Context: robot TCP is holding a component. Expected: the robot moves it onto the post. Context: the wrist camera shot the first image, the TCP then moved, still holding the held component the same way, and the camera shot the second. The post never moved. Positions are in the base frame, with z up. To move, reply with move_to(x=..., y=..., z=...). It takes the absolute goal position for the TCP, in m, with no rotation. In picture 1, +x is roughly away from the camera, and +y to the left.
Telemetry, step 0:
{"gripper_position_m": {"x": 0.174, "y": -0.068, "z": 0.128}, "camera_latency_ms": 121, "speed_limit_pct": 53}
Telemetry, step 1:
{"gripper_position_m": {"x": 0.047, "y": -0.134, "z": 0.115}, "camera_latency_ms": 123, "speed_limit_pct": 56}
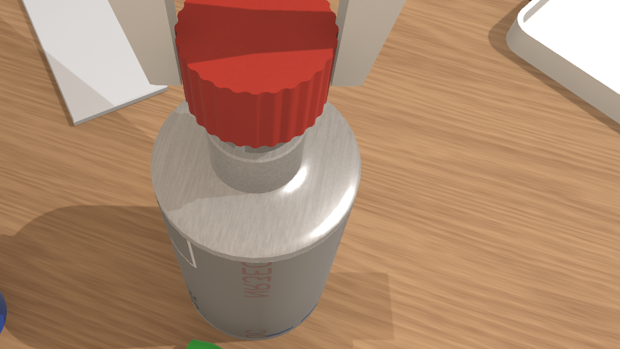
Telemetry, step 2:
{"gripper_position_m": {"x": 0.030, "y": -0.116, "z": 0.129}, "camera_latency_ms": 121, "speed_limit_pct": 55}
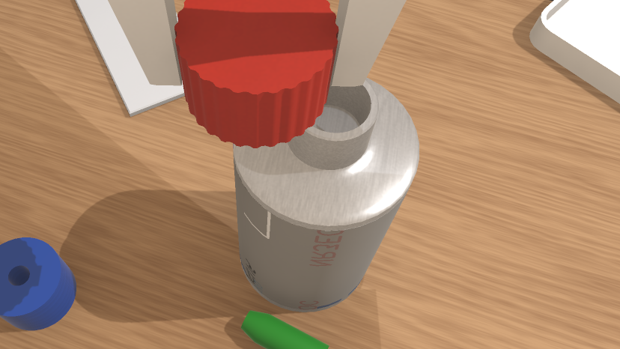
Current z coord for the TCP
0.129 m
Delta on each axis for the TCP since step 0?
{"x": -0.144, "y": -0.048, "z": 0.001}
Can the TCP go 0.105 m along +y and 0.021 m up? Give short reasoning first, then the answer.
Now at {"x": 0.030, "y": -0.116, "z": 0.129}
Move by {"x": 0.000, "y": 0.105, "z": 0.021}
x: 0.030 + 0.000 = 0.030
y: -0.116 + 0.105 = -0.011
z: 0.129 + 0.021 = 0.150
Answer: move_to(x=0.030, y=-0.011, z=0.150)
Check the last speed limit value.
55%
